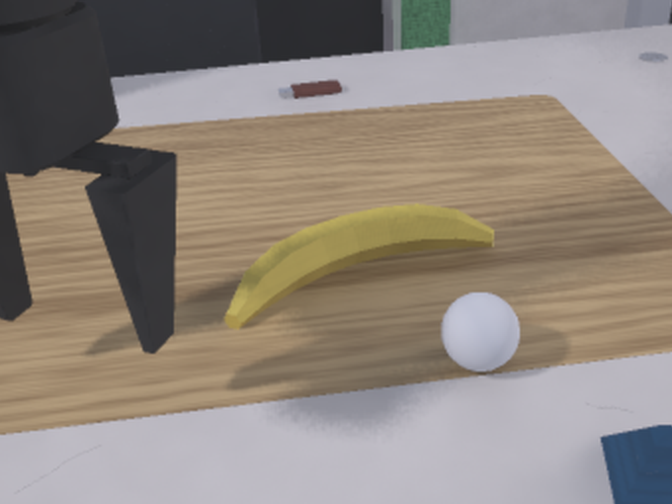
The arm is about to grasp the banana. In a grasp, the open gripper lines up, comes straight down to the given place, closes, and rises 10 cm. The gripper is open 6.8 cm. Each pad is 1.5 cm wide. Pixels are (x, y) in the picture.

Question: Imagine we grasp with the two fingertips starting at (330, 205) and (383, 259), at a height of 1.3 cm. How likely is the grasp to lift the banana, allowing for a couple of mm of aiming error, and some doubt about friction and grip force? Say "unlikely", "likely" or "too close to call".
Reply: too close to call
